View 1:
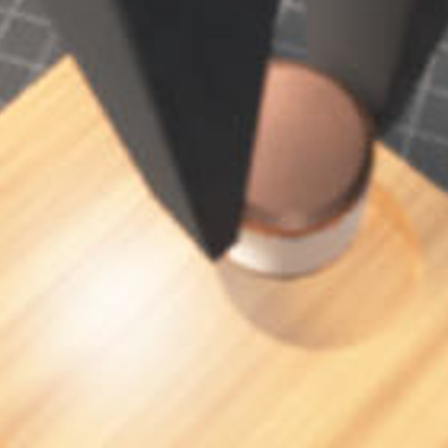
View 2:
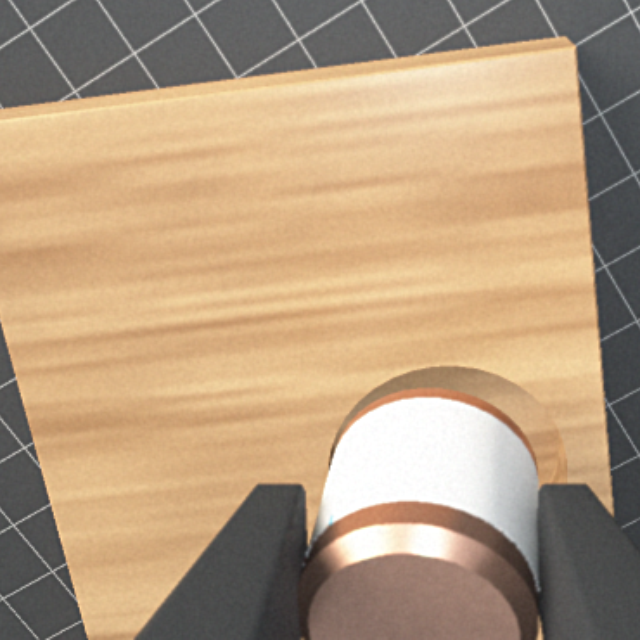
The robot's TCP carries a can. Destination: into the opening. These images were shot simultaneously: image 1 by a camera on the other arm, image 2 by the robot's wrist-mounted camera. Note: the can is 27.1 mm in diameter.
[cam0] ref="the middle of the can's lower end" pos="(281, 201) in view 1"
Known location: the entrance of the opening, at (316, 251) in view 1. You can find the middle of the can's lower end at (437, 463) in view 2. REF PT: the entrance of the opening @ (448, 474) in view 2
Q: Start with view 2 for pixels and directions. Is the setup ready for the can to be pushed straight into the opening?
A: No. Tilt the can's tail end 6 degrees right and 8 degrees to the near side, pivoting on its leading end. Shift the can 7 mm to the far side. Then guide it straight in.
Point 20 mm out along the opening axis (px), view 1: (320, 192)
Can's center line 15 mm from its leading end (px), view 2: (426, 542)
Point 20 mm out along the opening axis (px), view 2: (452, 560)
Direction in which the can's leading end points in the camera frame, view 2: [0.10, -0.42, 0.90]
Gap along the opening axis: 9 mm
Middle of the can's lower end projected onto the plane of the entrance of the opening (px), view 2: (436, 430)
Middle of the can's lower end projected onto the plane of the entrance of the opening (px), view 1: (280, 227)
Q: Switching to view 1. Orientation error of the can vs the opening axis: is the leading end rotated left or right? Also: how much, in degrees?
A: 1 degree left
